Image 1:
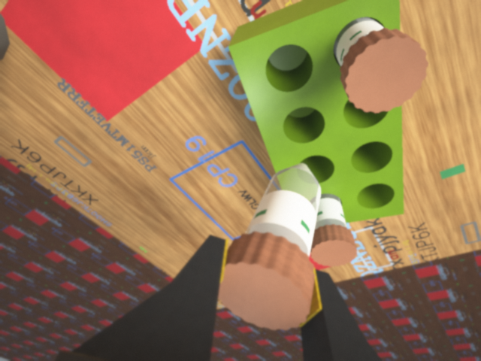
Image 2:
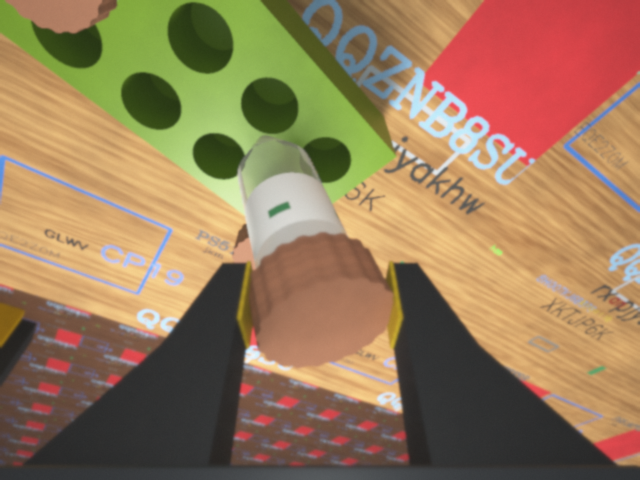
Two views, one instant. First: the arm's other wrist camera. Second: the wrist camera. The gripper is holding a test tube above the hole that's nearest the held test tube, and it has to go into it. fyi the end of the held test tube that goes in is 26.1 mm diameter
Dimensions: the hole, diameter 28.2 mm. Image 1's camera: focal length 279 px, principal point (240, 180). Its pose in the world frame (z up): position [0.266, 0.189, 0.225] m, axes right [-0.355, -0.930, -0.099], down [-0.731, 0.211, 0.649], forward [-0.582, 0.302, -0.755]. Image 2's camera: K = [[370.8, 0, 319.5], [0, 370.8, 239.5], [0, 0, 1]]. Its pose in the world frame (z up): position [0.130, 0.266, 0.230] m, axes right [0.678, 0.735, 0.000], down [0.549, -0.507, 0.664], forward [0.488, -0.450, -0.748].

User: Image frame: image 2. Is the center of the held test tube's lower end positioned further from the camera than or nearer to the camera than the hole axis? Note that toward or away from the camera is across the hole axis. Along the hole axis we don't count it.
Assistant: Nearer
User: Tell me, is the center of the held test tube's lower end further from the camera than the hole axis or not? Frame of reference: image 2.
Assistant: No
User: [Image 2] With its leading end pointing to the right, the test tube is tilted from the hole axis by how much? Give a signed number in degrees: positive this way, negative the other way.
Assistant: -15
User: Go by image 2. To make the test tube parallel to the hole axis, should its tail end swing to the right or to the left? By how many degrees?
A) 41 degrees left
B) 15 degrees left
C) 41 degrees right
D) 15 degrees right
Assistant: B
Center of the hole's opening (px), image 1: (303, 125)
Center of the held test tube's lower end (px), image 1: (301, 168)
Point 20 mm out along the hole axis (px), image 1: (306, 141)
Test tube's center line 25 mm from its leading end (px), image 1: (293, 192)
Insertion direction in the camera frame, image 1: [0.10, -0.65, 0.75]
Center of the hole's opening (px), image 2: (269, 107)
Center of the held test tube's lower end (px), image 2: (264, 143)
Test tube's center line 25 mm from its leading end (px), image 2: (276, 177)
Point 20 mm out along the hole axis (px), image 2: (265, 124)
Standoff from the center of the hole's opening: 44.6 mm
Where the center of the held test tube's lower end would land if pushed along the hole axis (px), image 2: (275, 99)
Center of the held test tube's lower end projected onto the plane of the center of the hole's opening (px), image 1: (297, 128)
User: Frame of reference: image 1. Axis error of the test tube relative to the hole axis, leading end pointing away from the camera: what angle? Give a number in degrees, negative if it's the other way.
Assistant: +10
